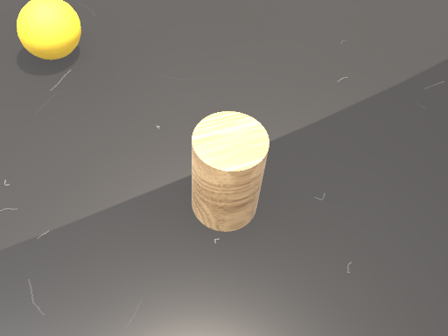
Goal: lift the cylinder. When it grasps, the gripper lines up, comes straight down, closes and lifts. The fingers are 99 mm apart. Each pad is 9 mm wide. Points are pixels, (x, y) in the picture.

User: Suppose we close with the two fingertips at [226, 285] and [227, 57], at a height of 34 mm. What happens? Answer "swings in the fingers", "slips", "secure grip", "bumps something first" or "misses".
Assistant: secure grip
